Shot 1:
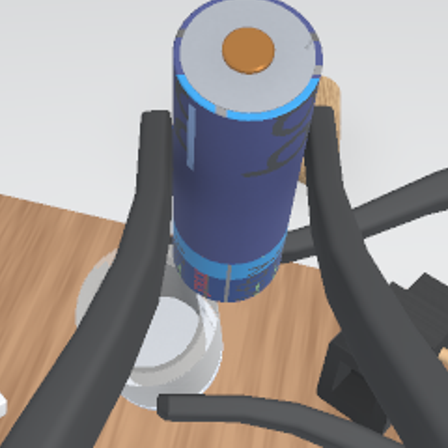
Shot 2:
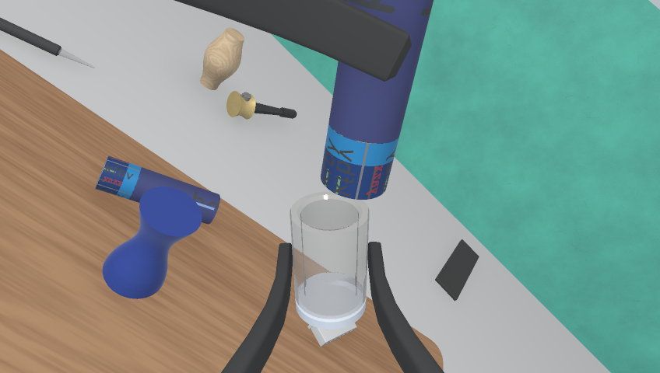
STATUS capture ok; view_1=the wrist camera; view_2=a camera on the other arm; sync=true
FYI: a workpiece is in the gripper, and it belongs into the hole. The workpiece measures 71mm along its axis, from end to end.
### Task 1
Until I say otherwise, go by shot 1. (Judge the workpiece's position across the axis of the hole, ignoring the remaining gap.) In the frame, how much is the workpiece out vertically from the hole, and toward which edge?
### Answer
7.5 mm, toward the top edge

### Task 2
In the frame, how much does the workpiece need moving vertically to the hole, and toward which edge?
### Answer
7.5 mm, toward the bottom edge

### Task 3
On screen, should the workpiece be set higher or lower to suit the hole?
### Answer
lower

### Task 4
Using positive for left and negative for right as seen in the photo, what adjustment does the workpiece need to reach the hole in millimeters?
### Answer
+17.0 mm

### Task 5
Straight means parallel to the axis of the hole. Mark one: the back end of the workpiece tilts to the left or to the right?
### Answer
right

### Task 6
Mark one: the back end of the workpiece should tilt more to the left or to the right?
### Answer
left

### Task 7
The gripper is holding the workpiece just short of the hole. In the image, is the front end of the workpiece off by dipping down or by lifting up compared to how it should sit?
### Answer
down

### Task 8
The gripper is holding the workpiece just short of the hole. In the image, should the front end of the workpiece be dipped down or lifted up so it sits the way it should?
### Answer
up
